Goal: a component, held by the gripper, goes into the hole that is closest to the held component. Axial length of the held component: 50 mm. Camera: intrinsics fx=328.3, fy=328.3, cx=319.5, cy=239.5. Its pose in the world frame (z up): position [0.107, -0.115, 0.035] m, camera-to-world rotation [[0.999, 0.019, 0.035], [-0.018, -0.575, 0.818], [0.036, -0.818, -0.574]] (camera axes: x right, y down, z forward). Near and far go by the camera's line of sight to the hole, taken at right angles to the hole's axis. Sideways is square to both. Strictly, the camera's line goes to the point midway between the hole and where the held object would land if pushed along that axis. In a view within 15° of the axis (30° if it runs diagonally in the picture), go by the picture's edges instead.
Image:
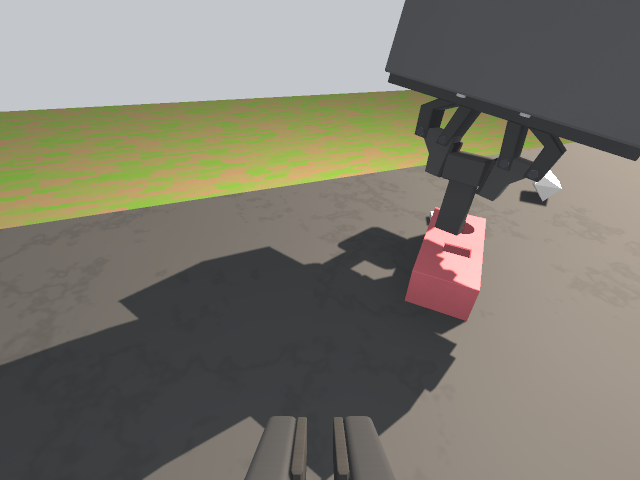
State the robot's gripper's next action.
Swing the component's upper end 10° to the near side, pivoting on its tip. Turn it 17° counterclockwise, as seen from its upper end. Move the component 9.4 mm right and 4.3 mm to the near side. Then slide it straight in.
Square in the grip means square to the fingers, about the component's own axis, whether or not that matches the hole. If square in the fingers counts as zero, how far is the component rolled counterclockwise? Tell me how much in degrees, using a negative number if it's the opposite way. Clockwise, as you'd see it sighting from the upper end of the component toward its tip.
-1
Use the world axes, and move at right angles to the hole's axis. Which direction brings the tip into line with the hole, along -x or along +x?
+x
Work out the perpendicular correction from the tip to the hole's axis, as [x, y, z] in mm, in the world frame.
[6.2, -8.2, 0.0]
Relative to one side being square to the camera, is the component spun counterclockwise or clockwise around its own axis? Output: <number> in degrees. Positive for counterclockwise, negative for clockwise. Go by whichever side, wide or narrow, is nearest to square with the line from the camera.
-16
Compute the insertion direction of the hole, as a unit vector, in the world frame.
[0.00, 0.00, -1.00]
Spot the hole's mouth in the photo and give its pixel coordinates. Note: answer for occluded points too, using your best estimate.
(456, 250)
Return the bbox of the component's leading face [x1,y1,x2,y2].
[434, 224, 461, 235]
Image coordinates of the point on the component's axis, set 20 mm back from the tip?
(457, 202)
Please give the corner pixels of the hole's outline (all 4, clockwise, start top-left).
(444, 243), (470, 249), (469, 257), (442, 250)
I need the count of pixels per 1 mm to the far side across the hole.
0.8
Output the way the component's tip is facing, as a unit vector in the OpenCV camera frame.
[-0.13, 0.89, 0.44]
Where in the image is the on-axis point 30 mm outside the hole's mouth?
(470, 211)
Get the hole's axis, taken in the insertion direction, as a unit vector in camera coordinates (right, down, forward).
[-0.04, 0.82, 0.57]
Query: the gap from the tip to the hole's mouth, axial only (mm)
10.5 mm
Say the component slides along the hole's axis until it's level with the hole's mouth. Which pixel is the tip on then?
(443, 242)
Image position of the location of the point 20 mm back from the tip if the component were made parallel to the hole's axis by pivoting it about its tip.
(455, 203)
